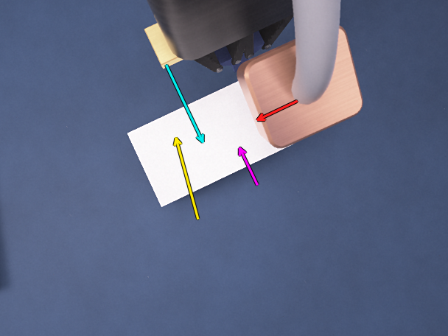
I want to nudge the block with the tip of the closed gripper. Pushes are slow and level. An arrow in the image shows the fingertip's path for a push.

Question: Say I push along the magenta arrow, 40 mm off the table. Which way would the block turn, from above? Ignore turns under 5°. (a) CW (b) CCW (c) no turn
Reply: b
